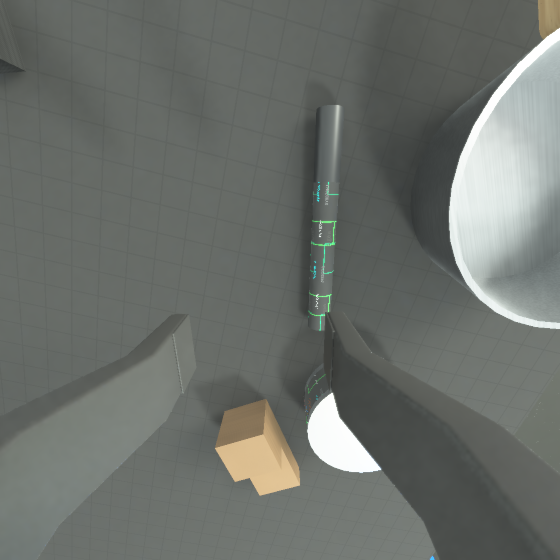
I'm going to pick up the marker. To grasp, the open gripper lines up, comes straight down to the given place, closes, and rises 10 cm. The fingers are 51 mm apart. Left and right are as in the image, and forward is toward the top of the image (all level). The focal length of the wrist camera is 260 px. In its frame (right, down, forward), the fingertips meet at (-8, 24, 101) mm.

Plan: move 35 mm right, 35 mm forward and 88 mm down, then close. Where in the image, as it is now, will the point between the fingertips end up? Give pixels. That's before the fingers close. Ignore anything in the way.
(321, 225)

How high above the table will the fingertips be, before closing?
6 mm

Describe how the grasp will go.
It's held firmly, and lifts cleanly.
